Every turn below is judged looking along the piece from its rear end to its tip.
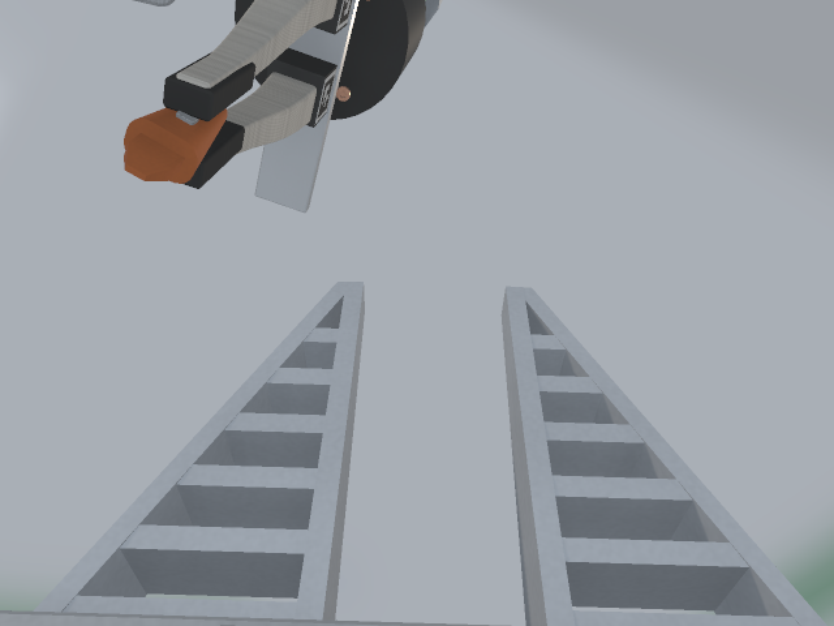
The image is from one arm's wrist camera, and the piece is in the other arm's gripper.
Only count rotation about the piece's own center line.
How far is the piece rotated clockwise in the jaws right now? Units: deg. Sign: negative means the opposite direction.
-13
